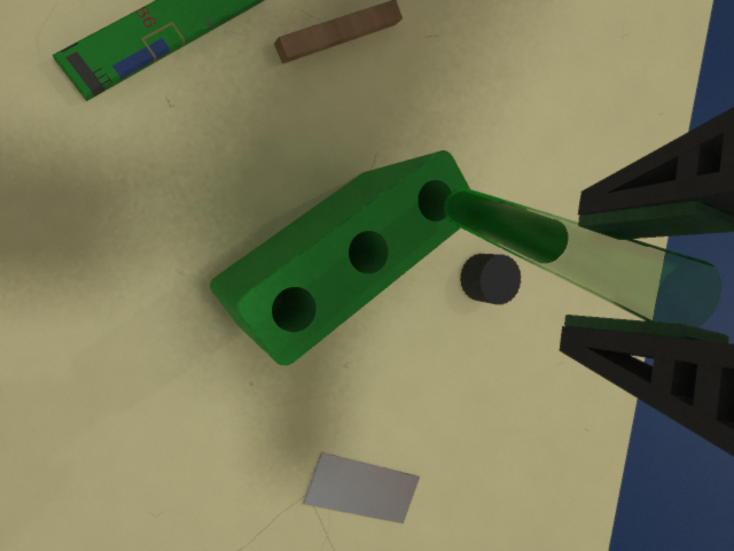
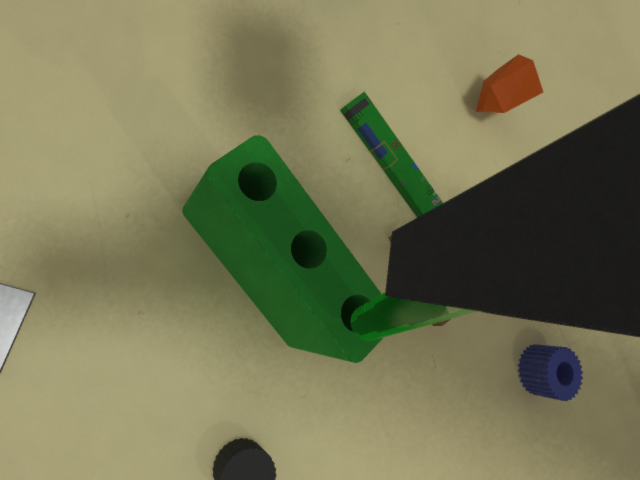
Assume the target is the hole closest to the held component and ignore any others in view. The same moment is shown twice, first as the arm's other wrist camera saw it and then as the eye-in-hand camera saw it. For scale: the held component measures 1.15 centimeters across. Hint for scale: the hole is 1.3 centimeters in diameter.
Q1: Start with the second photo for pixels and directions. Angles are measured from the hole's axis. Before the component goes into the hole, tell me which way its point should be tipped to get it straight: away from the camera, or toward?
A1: Toward

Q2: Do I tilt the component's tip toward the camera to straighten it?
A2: Yes.

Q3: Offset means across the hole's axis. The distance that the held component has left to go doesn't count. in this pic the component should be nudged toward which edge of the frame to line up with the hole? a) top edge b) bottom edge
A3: a

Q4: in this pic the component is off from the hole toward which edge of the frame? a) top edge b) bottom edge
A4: b

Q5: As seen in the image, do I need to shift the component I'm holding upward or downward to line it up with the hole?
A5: upward

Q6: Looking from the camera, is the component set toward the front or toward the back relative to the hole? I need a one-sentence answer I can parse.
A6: It is set toward the front.

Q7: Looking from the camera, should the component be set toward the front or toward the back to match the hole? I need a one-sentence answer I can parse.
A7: It should be set toward the back.

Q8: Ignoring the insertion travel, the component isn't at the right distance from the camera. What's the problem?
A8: It's too close to the camera.

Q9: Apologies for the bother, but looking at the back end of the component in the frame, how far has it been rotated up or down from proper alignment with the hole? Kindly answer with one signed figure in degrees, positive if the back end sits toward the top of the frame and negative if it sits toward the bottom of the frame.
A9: +8°

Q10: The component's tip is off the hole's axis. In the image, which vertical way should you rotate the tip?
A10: Up
